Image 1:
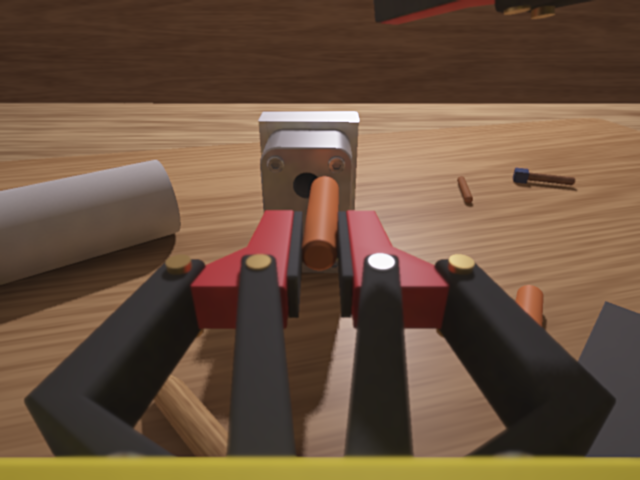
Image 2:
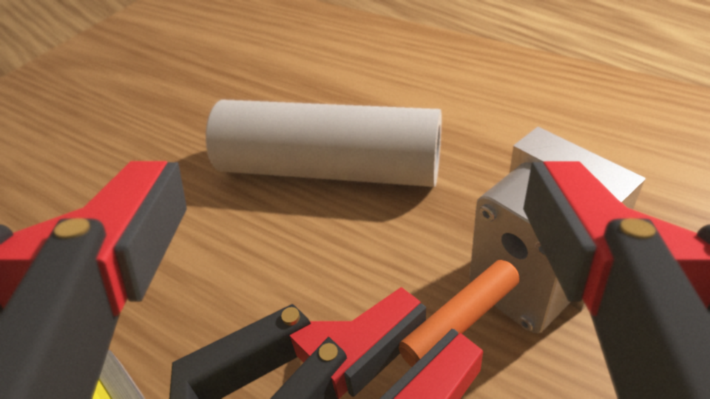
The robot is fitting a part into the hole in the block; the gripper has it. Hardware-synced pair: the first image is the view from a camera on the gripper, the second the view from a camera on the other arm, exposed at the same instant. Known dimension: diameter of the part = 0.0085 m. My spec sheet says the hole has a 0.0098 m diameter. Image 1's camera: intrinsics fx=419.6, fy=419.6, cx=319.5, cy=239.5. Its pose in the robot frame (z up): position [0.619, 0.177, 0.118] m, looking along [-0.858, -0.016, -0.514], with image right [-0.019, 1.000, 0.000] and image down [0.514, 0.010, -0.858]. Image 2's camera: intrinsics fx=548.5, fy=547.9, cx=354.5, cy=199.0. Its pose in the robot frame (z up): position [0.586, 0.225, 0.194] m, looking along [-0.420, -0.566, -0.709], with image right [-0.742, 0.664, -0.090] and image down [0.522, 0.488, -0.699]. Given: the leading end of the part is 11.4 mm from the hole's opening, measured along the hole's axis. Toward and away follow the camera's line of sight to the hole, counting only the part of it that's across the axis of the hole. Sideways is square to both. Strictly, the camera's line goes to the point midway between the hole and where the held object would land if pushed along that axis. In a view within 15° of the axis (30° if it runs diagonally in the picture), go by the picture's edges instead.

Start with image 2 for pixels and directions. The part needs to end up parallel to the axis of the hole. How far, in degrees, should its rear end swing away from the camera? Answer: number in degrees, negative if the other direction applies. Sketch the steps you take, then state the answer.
If it were straight, the part would be seen about 58° from end-on
It's seen about 58° from end-on
Its rear end leans 58 - 58 = 0°
So: 0

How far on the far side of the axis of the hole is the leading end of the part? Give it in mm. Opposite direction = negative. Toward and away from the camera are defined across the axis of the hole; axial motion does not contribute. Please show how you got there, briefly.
Image 2: tip at [509, 270], hole at [514, 246]
Image 1: tip at [324, 188], hole at [307, 185]
Let g be the gap along the axis, d the offset away from image 2's camera, and s the offset downward in image 2
s ≈ 4.2 mm
In image 2 it looks 5.9 mm out along the axis: 0.82 g + 0.57 d - 0.01 s = 5.9
In image 1 it looks 0.1 mm out along the axis: 0.4 g + 0.88 d + 0.24 s = 0.1
Solving: g = 11.6 mm, d = -6.3 mm
So: -6.3

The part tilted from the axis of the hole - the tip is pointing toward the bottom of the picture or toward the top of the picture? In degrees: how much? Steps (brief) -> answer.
Tip at [509, 270]
30 mm back along its center line: [435, 334]
If it were straight, that would be at [437, 336]
The difference has a component of 3.3 px toward the top of the picture
At about 3.97 px/mm, that's 3.3 / 3.97 = 0.8 mm
Its rear end leans asin(0.8 / 30) = 2° that way, so its tip points toward the bottom of the picture
So: 2 degrees down
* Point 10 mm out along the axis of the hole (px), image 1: [305, 198]
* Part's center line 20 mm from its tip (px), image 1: [322, 217]
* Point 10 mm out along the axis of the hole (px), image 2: [493, 264]
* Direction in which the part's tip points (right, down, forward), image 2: [0.76, -0.50, 0.41]
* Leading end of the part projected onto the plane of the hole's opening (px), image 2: [533, 248]
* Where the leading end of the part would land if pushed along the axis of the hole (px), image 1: [325, 174]

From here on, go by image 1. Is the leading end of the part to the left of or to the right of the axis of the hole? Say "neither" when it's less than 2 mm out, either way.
Right

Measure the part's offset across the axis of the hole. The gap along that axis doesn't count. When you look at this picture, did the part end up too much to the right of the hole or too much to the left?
right
